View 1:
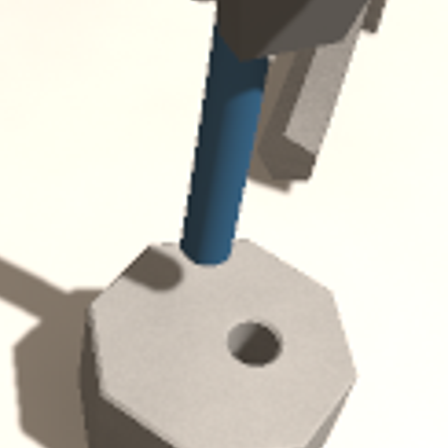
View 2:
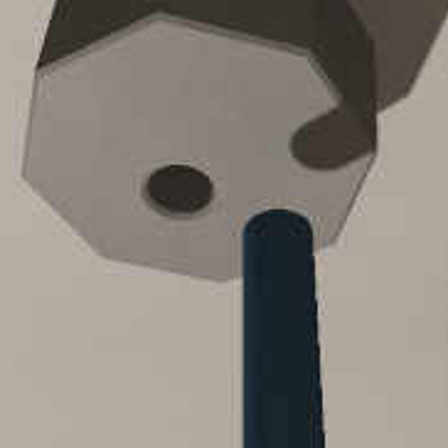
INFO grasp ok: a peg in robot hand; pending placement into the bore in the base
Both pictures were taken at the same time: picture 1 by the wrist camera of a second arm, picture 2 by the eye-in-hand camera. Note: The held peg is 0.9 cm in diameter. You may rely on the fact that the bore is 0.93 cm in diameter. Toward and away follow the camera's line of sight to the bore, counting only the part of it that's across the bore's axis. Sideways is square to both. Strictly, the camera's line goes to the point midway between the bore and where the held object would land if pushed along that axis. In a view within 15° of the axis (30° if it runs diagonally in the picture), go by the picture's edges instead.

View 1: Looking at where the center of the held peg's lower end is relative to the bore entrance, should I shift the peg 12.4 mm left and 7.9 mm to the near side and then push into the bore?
Not yet. That move goes the wrong way. Swing the peg's rear end 2 deg right and 3 deg to the near side, pivoting on its tip. Shift the peg 12.4 mm right and 7.9 mm to the near side. Then guide it straight in.
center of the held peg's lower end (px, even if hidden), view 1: (205, 250)
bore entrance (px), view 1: (253, 341)
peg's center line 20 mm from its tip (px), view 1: (221, 164)
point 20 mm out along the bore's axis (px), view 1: (277, 269)
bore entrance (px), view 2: (180, 193)
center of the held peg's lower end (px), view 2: (277, 229)
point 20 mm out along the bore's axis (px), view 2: (164, 304)
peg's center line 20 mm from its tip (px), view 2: (281, 354)
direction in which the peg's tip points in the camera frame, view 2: [0.00, -0.77, 0.64]
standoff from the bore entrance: 10.7 mm
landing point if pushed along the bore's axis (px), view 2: (281, 171)
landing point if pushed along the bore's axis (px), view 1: (196, 288)
